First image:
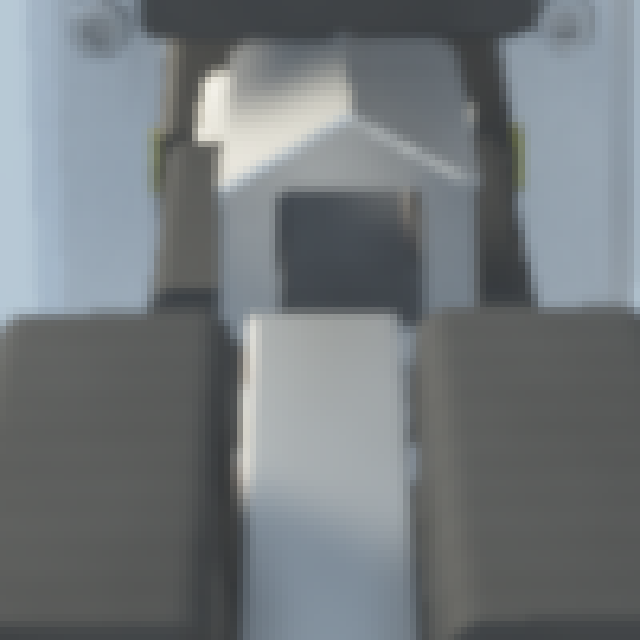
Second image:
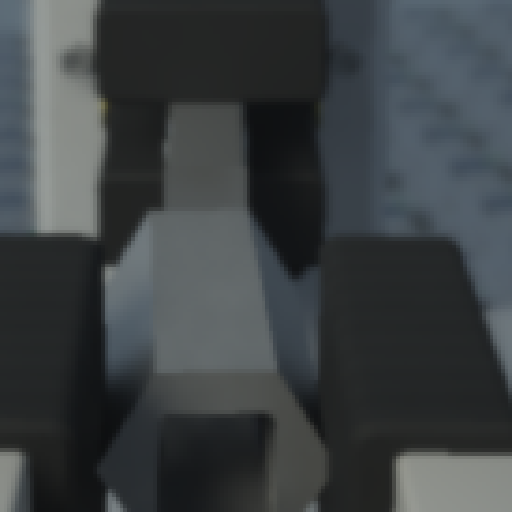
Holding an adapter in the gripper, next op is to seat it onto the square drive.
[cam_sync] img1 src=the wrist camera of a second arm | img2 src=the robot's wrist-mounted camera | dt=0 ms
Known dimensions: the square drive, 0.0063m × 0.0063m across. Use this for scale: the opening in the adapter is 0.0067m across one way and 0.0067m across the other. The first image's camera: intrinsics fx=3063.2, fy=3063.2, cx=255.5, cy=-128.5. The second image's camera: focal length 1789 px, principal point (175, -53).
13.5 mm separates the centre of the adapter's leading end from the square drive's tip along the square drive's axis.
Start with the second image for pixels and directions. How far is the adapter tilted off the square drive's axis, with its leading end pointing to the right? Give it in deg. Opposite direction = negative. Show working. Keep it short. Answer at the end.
Leading end at (199, 288)
20 mm back along its center line: (212, 423)
If it were straight, that would be at (196, 423)
The difference has a component of 15.2 px to the right
At about 16.65 px/mm, that's 15.2 / 16.65 = 0.9 mm
Its back end leans asin(0.9 / 20) = 3° that way, so its leading end points to the left
Answer: -3
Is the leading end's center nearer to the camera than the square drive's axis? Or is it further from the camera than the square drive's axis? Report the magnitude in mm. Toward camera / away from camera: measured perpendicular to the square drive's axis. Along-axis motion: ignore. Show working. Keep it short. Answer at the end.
The second image: leading end at (199, 288), square drive at (205, 203)
The first image: leading end at (350, 259), square drive at (325, 386)
Let g be the gap along the axis, d the offset away from the second image's camera, and s the offset to the right in the second image
s ≈ -0.4 mm
In the second image it looks 5.9 mm out along the axis: 0.35 g + 0.94 d = 5.9
In the first image it looks 5.7 mm out along the axis: 0.39 g + 0.01 d - 0.92 s = 5.7
Solving: g = 13.6 mm, d = 1.2 mm
Answer: further, 1.2 mm
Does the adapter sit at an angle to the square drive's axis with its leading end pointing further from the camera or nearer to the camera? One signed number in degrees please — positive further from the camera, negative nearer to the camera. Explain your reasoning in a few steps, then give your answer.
Leading end at (199, 288)
20 mm back along its center line: (212, 423)
If it were straight, that would be at (196, 423)
The difference has a component of 0.1 px nearer to the camera
At about 15.4 px/mm, that's 0.1 / 15.4 = 0.0 mm
Its back end leans asin(0.0 / 20) = 0° that way
Answer: 0
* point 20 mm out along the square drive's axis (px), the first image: (323, 220)
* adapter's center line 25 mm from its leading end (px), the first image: (344, 113)
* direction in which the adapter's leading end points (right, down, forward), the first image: [-0.02, 0.19, -0.98]
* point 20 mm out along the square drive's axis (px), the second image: (205, 310)
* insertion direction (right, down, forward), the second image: [0.02, -0.22, 0.98]
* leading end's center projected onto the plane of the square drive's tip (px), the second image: (200, 218)
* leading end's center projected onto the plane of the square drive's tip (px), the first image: (355, 375)
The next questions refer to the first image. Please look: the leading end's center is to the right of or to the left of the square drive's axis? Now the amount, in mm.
right, 1.2 mm
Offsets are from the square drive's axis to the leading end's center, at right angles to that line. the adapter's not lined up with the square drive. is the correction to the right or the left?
to the left
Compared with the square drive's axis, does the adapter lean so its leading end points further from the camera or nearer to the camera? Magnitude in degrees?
nearer, 3°
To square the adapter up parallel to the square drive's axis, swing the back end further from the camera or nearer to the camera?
nearer
